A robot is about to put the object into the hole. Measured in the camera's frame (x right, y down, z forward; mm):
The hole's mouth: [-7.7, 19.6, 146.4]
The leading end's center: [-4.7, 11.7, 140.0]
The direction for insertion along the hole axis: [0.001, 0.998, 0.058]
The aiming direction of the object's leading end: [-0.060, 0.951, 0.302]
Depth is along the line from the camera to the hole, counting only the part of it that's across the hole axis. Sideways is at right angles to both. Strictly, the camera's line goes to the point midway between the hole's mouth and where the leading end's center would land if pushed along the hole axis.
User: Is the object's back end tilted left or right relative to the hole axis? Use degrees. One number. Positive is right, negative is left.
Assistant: 3
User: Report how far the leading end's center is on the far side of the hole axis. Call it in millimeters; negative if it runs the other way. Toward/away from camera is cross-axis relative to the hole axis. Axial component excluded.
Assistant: -6
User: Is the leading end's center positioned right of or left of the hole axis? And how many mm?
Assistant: right, 3 mm
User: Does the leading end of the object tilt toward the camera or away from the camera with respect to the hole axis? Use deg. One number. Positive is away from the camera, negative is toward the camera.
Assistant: 14
